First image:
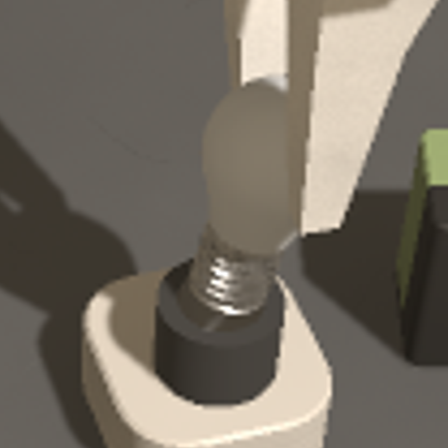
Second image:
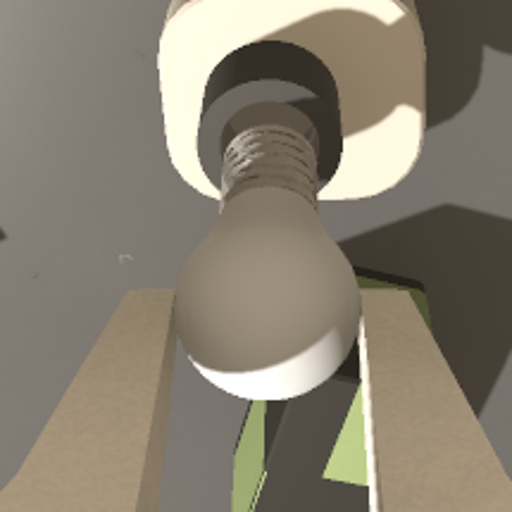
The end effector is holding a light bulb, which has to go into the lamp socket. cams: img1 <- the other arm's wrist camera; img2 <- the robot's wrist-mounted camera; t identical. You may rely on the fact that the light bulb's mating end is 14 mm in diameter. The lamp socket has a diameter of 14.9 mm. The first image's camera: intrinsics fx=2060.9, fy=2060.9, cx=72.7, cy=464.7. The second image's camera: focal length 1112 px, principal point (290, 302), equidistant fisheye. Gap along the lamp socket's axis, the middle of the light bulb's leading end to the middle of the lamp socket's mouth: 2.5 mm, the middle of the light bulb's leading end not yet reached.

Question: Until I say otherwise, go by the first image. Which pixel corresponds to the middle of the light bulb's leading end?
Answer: (226, 288)
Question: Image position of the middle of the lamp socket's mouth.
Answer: (221, 299)
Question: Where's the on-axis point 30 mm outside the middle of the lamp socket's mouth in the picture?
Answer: (235, 164)
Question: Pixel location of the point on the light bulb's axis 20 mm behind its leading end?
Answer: (260, 197)
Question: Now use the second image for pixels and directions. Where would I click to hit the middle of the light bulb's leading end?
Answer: (270, 158)
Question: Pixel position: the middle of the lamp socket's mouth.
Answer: (269, 146)
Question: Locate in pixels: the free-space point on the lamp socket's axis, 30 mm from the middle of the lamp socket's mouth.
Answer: (265, 257)
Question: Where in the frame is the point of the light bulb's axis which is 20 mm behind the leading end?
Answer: (268, 255)
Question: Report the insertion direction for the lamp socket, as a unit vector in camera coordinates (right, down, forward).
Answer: [0.00, -0.59, 0.81]
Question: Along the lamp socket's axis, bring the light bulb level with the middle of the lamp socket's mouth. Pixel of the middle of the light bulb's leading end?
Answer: (270, 150)
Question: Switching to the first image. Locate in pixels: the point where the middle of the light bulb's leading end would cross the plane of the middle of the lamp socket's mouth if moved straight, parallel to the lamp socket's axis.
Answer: (225, 298)
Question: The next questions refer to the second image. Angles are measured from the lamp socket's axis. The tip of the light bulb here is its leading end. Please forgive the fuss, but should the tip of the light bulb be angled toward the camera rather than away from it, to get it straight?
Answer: No
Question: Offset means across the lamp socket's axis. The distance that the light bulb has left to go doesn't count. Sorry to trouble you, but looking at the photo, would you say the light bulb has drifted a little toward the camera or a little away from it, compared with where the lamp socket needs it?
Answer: away
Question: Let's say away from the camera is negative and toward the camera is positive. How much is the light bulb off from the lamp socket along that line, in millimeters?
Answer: -1 mm
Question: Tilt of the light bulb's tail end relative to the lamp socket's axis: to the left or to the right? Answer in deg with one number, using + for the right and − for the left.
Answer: 0.5
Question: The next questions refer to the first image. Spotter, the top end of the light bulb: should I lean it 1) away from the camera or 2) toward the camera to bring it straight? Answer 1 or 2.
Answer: 2
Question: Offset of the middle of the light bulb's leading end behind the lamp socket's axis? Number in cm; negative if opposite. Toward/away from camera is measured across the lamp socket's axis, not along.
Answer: 0.0
